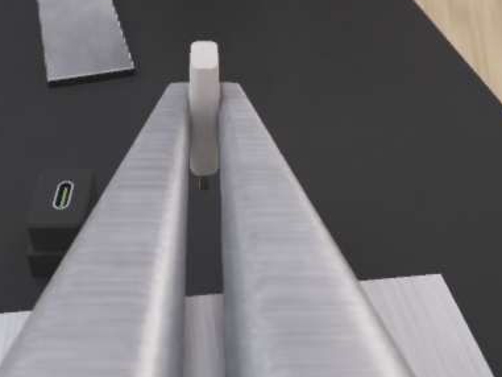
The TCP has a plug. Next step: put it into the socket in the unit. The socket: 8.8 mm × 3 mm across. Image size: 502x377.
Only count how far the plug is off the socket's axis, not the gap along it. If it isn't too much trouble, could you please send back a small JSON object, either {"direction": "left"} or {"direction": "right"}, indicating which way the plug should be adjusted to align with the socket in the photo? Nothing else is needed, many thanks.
{"direction": "left"}
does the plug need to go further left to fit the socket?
yes
